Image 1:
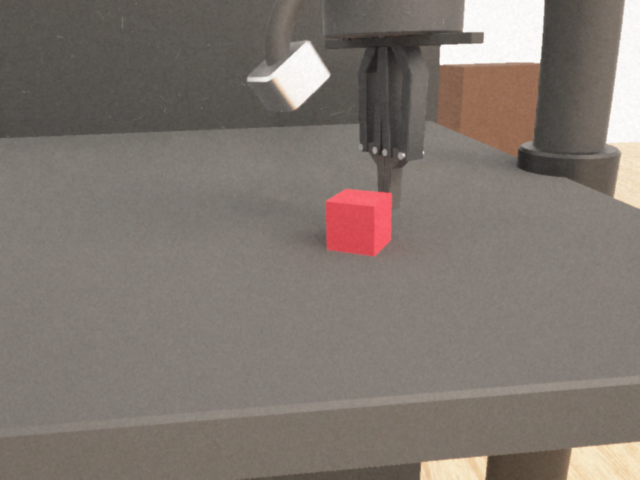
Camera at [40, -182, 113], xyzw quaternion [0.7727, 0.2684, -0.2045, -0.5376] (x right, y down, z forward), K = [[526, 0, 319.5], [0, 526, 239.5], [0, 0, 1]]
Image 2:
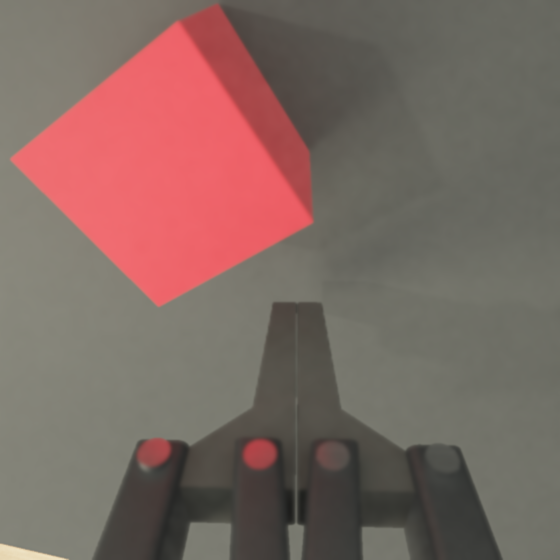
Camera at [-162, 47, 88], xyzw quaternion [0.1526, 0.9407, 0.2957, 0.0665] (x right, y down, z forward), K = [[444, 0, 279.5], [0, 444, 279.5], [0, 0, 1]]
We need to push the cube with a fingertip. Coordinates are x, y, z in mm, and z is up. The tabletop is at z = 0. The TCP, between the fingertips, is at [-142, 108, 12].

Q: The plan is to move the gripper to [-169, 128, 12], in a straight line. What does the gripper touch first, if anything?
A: Nothing
